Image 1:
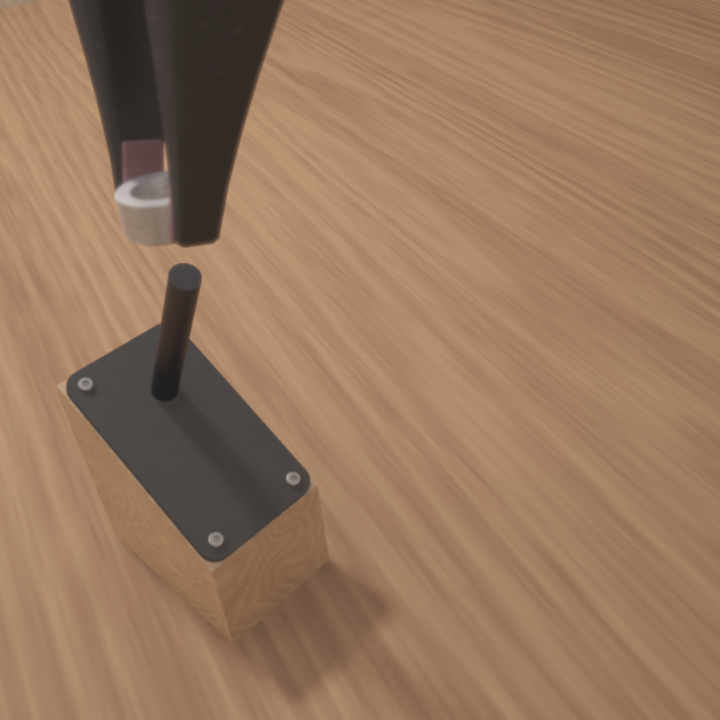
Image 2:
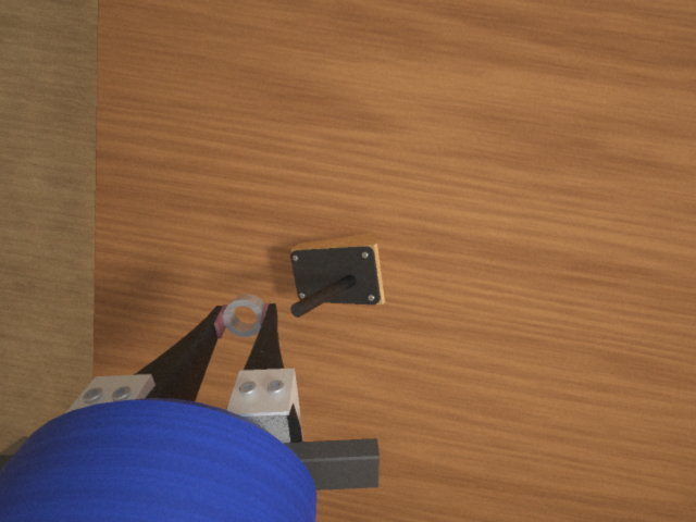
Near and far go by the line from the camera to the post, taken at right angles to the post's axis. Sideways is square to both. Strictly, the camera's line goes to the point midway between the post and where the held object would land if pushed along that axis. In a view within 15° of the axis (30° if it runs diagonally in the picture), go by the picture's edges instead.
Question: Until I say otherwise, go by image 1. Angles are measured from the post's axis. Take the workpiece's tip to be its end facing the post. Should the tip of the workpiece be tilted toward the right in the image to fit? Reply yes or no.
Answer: no

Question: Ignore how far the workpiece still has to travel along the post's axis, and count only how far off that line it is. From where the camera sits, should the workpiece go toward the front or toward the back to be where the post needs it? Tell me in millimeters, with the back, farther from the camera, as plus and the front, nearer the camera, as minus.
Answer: +9.7 mm

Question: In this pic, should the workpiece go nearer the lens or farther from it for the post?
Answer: Farther

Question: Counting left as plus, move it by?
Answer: -5.2 mm

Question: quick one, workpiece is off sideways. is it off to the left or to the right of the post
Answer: to the left

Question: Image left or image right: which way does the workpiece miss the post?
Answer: Image left

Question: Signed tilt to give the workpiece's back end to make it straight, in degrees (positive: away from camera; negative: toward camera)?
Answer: -26°

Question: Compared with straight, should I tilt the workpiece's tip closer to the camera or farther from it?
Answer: Farther from the camera.

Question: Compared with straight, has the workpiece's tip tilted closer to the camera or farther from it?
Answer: Closer to the camera.
